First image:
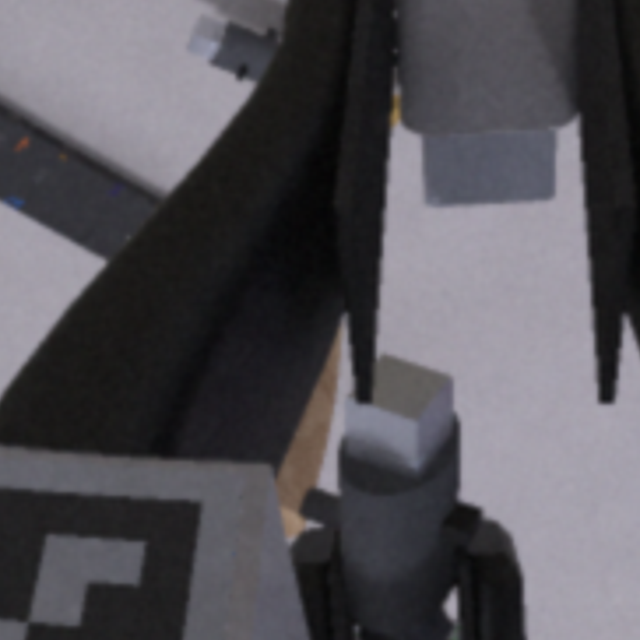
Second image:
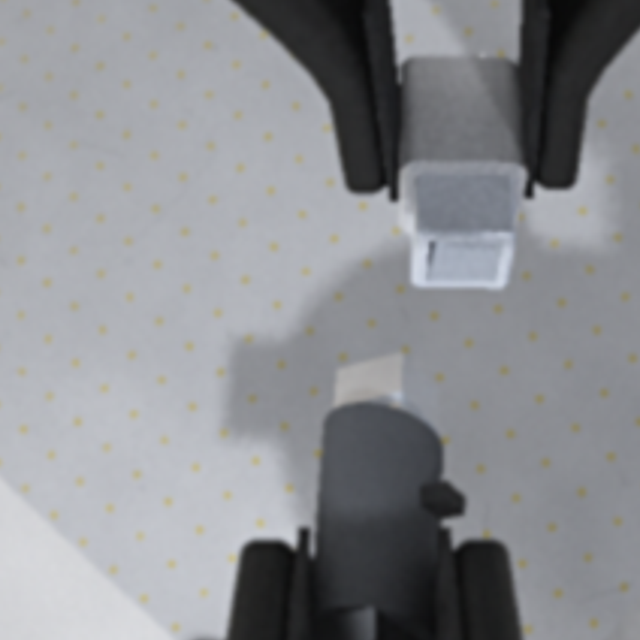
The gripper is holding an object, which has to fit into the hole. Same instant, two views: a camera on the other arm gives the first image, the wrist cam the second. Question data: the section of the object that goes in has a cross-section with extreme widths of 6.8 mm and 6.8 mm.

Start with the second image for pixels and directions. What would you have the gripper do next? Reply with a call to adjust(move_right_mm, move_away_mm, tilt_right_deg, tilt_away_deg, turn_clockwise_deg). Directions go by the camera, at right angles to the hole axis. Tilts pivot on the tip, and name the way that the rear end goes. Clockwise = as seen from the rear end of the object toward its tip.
adjust(7.5, 7.1, 2, 4, 29)

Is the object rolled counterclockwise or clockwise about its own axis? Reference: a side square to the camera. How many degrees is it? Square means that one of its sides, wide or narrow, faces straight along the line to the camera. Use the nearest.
counterclockwise, 30°

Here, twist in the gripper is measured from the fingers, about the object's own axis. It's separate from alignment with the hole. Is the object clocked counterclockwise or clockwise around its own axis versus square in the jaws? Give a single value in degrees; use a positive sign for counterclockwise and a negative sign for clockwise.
29
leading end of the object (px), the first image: [399, 386]
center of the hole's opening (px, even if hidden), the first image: [485, 168]
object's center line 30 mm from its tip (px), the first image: [402, 612]
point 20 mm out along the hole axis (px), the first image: [487, 347]
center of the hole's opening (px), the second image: [463, 262]
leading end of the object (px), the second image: [387, 377]
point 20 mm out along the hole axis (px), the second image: [469, 435]
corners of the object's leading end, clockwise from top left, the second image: [337, 367], [402, 350], [437, 387], [373, 403]
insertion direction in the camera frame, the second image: [-0.01, -0.94, 0.33]
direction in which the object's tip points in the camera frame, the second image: [0.03, -0.92, 0.40]
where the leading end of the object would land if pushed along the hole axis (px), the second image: [387, 223]
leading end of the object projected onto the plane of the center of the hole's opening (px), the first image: [388, 226]
